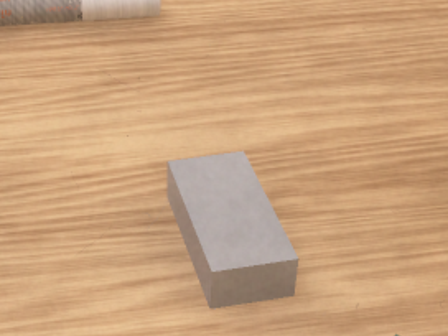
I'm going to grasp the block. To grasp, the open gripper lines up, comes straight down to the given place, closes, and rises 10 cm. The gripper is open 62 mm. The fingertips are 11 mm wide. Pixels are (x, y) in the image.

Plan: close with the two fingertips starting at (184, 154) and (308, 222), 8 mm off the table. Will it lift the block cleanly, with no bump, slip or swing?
No
